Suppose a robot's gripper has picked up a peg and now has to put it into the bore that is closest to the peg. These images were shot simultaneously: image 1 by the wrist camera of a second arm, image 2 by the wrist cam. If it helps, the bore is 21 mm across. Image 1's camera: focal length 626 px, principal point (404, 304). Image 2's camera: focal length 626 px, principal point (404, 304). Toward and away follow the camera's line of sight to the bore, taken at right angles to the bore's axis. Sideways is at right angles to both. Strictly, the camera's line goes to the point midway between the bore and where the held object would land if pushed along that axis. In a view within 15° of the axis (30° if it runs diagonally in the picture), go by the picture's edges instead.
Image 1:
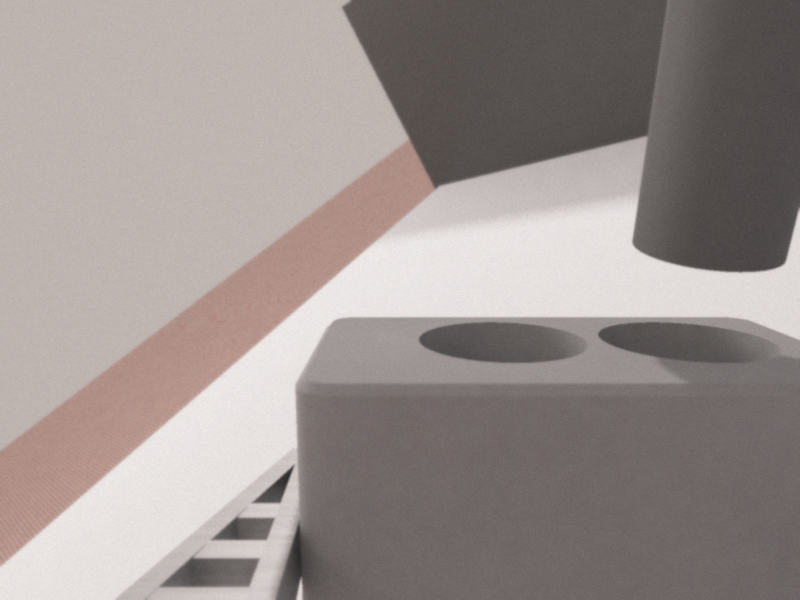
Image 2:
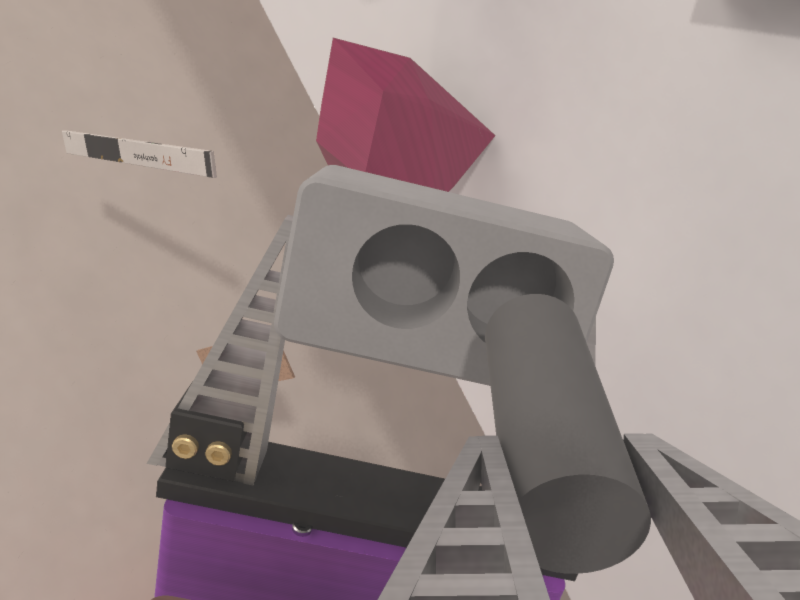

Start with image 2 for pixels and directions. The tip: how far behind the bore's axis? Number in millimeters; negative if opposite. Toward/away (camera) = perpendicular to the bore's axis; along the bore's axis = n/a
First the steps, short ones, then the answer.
Image 2: tip at (532, 335), bore at (520, 304)
Image 1: tip at (705, 248), bore at (684, 339)
Let g be the gap along the axis, d the offset away from image 2's camera, and s the offset to the right in image 2
s ≈ -0.9 mm
In image 2 it looks 5.8 mm out along the axis: 0.34 g + 0.94 d + 0.01 s = 5.8
In image 1 it looks 11.1 mm out along the axis: 0.98 g - 0.08 d + 0.21 s = 11.1
Solving: g = 11.7 mm, d = 2.0 mm
=> 2.0
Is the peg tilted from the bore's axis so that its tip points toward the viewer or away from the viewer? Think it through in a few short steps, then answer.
If it were straight, the peg would be seen about 23° from end-on
It's seen about 33° from end-on
Its back end leans 33 - 23 = 10° away from the viewer, so its tip points toward the viewer
=> Toward
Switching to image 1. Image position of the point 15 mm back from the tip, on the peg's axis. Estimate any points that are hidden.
(731, 118)
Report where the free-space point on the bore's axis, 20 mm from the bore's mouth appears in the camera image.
(698, 178)
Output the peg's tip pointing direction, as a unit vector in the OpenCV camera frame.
[0.00, 0.92, 0.39]
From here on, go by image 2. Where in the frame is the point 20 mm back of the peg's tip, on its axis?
(548, 404)
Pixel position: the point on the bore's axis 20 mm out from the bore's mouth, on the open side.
(541, 340)
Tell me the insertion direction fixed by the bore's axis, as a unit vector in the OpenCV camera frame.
[0.01, -0.30, 0.95]
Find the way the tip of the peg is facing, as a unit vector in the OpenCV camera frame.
[0.05, -0.49, 0.87]
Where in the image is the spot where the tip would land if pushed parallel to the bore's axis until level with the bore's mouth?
(520, 314)
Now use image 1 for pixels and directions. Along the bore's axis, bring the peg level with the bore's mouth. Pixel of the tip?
(697, 343)
